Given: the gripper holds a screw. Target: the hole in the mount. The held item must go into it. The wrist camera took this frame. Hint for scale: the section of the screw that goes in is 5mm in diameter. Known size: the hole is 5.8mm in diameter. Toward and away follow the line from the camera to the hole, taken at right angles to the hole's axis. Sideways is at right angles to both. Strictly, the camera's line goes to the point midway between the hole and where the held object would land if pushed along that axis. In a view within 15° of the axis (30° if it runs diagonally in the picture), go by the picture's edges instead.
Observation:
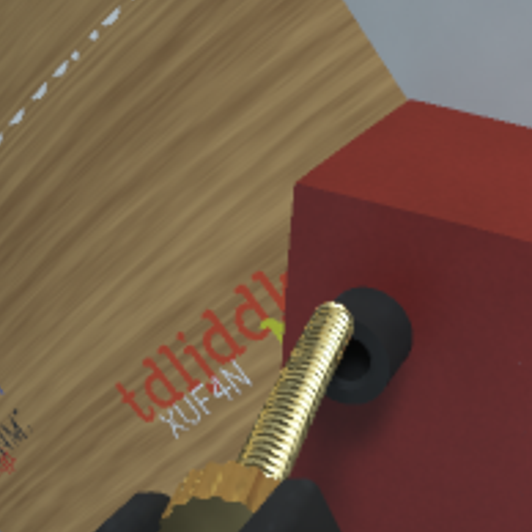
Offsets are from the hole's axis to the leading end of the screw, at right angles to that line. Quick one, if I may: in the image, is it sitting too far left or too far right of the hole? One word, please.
left

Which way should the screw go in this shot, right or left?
It should go right.

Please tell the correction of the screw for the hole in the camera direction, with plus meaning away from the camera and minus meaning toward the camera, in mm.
+3.4 mm

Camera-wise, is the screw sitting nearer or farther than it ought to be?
nearer

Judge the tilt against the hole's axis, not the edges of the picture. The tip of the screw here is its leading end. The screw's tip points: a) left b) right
a

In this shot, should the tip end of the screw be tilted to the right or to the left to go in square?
It should be tilted to the right.
